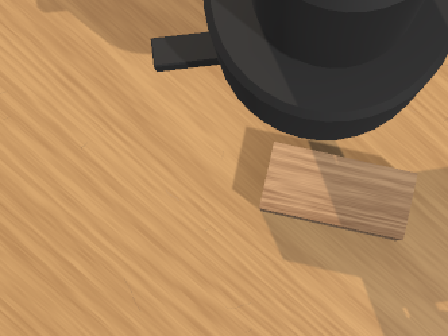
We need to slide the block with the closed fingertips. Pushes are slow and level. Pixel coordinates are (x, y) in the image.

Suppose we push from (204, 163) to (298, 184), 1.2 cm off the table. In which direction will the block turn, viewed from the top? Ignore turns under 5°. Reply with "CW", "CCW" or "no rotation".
no rotation
